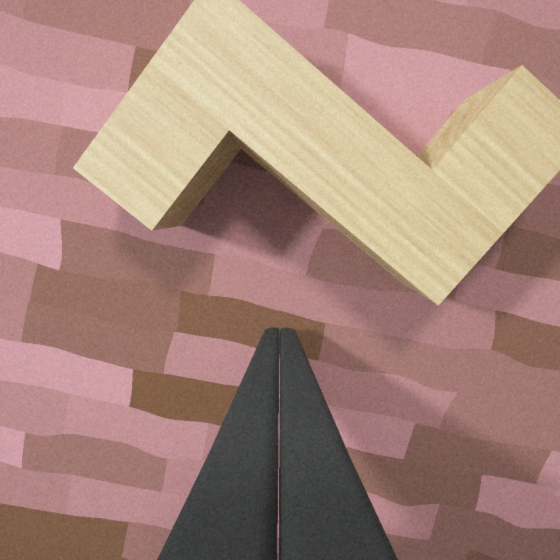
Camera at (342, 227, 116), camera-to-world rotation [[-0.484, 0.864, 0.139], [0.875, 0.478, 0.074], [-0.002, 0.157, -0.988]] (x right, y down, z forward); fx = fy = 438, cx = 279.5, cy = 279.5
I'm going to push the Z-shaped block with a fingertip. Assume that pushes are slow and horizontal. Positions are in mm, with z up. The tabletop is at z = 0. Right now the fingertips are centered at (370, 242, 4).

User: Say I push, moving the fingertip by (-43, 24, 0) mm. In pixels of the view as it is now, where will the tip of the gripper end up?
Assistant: (445, 233)

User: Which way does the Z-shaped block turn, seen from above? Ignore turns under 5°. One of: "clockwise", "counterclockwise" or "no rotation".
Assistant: counterclockwise

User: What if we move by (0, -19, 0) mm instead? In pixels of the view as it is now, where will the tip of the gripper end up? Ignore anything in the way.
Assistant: (217, 301)

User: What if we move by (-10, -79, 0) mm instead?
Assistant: (17, 147)
